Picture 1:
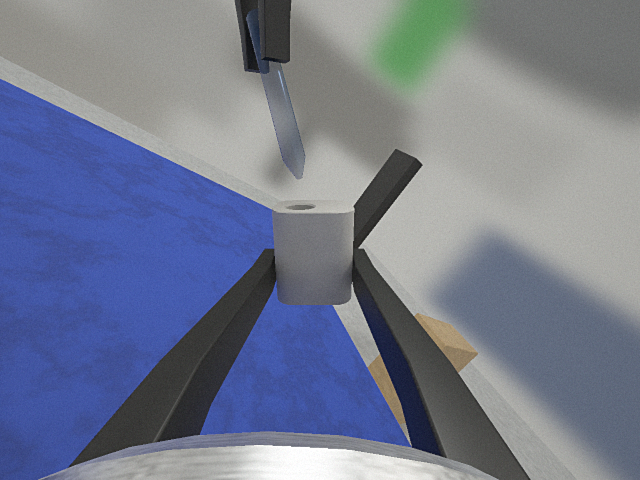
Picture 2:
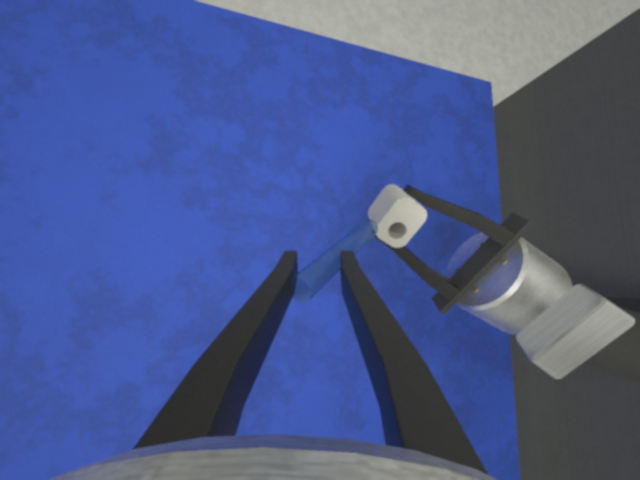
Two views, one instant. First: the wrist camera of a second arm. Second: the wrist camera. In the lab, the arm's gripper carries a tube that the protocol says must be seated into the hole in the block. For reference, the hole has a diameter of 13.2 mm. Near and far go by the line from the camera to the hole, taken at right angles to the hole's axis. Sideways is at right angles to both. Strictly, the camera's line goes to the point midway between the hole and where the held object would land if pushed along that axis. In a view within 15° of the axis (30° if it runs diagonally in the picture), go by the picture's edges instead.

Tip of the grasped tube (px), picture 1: x=299, y=178

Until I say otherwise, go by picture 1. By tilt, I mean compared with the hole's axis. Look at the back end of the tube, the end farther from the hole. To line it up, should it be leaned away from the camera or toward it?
Toward it
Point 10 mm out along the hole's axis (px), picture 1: x=299, y=184
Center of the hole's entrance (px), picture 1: x=300, y=206
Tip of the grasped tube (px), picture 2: x=374, y=223
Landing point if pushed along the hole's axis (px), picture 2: x=372, y=218
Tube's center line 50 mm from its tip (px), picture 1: x=276, y=90
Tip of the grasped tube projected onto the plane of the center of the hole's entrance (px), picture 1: x=300, y=197

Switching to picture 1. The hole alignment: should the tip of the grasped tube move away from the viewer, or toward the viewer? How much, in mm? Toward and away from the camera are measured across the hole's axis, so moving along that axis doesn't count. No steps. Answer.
Toward, 21.4 mm

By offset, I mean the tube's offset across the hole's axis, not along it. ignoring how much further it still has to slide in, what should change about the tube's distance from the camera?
make it closer
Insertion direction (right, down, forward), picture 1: [0.00, 0.95, 0.32]
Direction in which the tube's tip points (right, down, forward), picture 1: [0.26, 0.96, -0.10]
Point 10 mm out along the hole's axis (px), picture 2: x=400, y=236
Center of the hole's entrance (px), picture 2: x=397, y=231

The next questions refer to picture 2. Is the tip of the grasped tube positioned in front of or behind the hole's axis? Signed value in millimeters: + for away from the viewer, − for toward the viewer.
-18.2

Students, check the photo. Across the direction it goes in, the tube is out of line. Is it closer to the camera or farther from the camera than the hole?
Closer

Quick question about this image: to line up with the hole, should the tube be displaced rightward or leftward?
It should be displaced rightward.
